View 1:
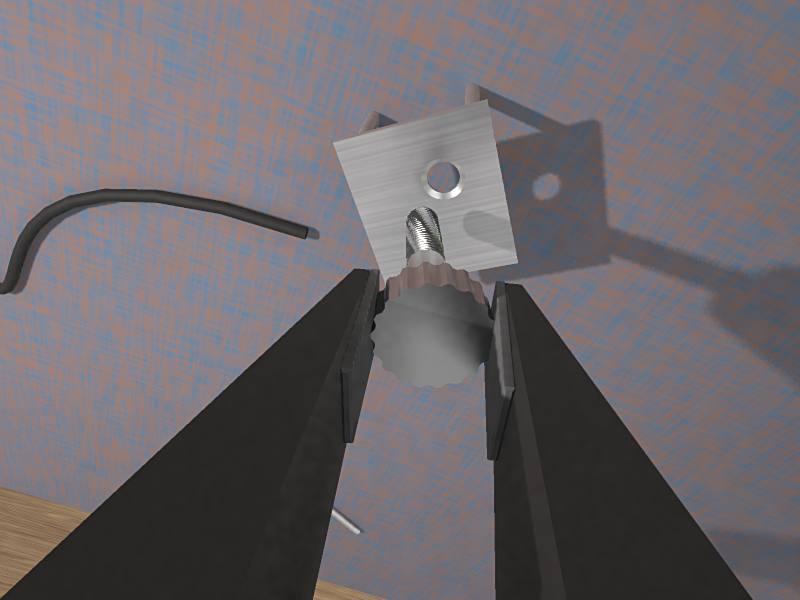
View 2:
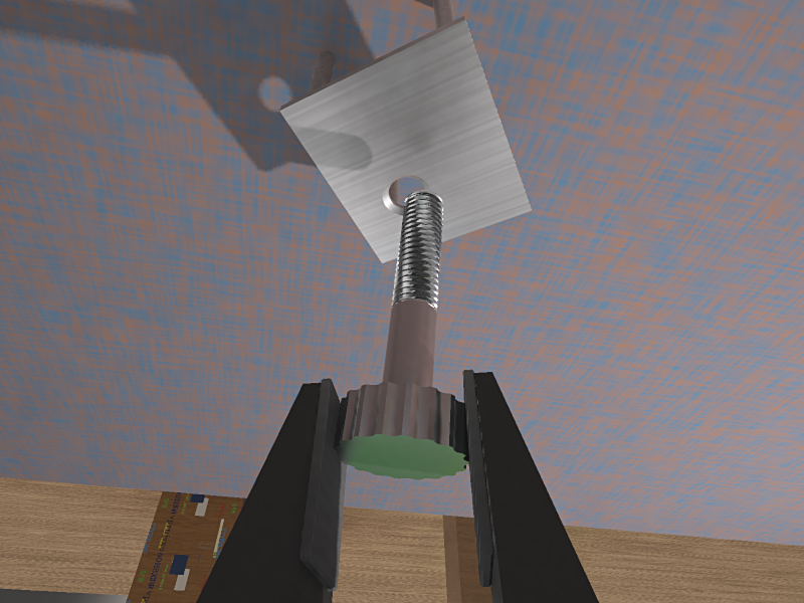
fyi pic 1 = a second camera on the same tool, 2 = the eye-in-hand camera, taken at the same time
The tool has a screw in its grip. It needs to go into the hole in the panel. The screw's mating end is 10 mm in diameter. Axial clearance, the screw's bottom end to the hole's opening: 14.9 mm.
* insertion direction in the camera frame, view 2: [0.00, -0.73, 0.69]
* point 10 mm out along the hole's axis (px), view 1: [441, 192]
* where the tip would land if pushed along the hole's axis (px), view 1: [425, 200]
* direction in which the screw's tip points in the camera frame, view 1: [0.00, -0.49, 0.87]
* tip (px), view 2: [424, 203]
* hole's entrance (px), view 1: [443, 179]
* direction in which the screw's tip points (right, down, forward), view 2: [0.09, -0.82, 0.57]
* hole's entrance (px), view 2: [407, 196]
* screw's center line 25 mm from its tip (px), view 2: [416, 284]
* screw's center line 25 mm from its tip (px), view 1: [425, 255]
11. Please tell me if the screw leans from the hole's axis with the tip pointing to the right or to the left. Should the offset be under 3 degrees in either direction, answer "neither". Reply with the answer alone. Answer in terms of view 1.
left
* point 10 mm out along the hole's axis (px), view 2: [407, 217]
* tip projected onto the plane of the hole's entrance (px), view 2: [422, 170]
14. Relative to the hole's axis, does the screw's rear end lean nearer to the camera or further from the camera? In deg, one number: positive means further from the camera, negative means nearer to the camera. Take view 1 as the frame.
-8
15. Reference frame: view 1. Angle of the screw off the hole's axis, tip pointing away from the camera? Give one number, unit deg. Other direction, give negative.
8
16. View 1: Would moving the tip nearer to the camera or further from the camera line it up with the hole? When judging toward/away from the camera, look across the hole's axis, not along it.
nearer
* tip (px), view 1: [422, 221]
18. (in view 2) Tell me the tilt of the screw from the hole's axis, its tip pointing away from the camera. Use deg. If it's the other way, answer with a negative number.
-8
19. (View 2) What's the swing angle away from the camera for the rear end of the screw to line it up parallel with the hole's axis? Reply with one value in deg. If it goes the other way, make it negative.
-8
